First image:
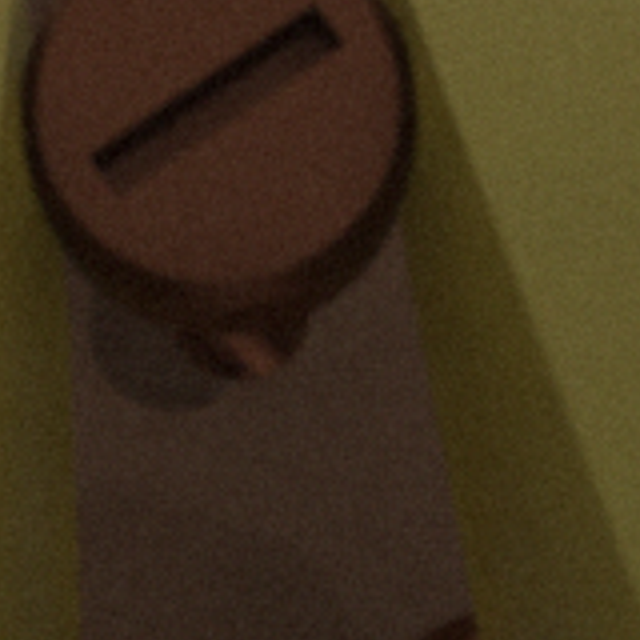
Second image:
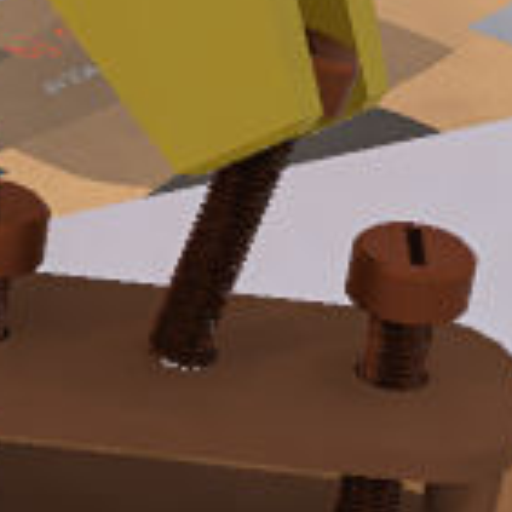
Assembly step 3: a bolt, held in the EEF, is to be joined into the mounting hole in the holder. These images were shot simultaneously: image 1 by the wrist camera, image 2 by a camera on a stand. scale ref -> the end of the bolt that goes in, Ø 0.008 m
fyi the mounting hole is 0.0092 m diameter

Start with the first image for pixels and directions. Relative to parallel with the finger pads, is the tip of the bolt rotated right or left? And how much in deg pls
0°
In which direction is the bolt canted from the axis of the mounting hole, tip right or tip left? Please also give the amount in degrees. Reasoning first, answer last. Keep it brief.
Tip at [238, 310]
30 mm back along its center line: [226, 183]
If it were straight, that would be at [392, 271]
The difference has a component of 159.7 px left
At about 22.7 px/mm, that's 159.7 / 22.7 = 7.0 mm
Its tail end leans asin(7.0 / 30) = 13° that way, so its tip points right
So: 13° right
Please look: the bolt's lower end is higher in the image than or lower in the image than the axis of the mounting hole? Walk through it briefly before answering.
Tip at [238, 310], mounting hole at [170, 324]
Gap along the axis ≈ 1.1 mm
Pushed straight in, it lands at [234, 311]
Its miss has a component of 13.8 px up in the image
Scale that way ≈ 18.7 px/mm
Offset = 13.8 / 18.7 = 0.7 mm
So: Higher
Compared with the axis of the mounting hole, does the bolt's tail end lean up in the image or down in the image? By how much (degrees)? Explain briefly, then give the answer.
Tip at [238, 310]
30 mm back along its center line: [226, 183]
If it were straight, that would be at [392, 271]
The difference has a component of 86.5 px up in the image
At about 23.78 px/mm, that's 86.5 / 23.78 = 3.6 mm
Its tail end leans asin(3.6 / 30) = 7° that way, so its tip points down in the image
So: 7° up
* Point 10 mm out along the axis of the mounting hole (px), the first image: [208, 314]
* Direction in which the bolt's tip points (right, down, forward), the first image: [0.03, 0.40, 0.92]
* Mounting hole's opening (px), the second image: [181, 350]
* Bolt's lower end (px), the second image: [172, 354]
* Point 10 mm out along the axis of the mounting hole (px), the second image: [192, 280]
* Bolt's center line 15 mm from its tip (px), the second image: [216, 248]
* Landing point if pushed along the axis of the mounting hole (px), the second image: [170, 361]
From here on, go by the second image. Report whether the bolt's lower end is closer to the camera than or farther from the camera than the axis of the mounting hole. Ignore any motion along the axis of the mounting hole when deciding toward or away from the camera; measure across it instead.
Closer
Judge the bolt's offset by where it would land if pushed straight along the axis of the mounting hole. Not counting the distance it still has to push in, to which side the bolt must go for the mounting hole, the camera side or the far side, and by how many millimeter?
To the far side, 3.5 mm.
